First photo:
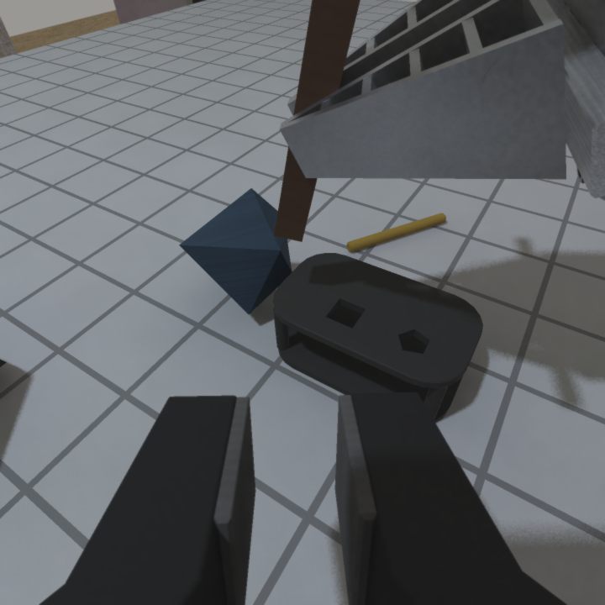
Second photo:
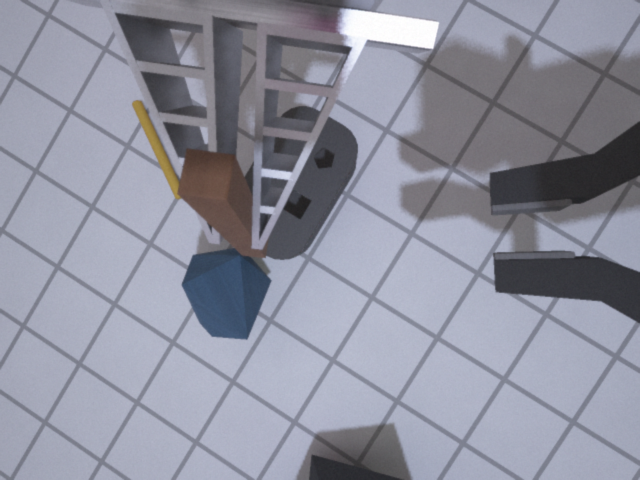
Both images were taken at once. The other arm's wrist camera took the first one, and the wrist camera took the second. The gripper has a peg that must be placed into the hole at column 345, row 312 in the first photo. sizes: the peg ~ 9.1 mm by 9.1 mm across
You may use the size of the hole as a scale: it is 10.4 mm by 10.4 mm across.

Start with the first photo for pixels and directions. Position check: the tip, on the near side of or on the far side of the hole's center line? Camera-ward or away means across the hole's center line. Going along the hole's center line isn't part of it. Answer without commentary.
Far side
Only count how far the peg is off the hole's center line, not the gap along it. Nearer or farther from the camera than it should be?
farther
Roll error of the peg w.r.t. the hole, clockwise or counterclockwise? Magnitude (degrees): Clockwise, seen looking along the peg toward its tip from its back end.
Counterclockwise, 24 degrees
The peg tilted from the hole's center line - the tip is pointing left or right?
Left
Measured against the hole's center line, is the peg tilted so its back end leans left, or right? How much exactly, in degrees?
Right, 11 degrees
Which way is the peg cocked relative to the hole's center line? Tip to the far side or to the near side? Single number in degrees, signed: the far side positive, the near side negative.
7
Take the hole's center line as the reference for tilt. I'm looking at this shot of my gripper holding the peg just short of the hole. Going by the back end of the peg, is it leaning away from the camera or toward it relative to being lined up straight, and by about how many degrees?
Toward the camera, 7°
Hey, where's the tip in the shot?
x=290, y=229
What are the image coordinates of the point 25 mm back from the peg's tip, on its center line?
x=303, y=164
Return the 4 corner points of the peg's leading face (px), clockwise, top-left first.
x=278, y=217, x=305, y=223, x=301, y=242, x=273, y=236
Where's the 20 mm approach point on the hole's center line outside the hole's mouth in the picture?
x=349, y=269
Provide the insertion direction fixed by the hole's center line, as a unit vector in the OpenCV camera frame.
[0.02, 0.70, 0.72]
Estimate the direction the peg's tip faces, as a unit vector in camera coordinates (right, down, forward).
[-0.17, 0.59, 0.79]
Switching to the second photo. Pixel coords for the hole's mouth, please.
x=296, y=204
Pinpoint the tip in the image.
x=255, y=245
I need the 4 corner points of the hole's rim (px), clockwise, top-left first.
x=292, y=189, x=311, y=200, x=300, y=219, x=281, y=208
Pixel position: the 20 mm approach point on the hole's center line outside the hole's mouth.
x=289, y=199
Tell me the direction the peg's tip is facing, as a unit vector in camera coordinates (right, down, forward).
[-0.05, 0.19, 0.98]
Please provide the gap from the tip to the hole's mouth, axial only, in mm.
26 mm
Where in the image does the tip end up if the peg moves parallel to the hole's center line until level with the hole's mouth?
x=270, y=244
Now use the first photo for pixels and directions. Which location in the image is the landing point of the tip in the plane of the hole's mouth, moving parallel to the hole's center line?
x=293, y=288
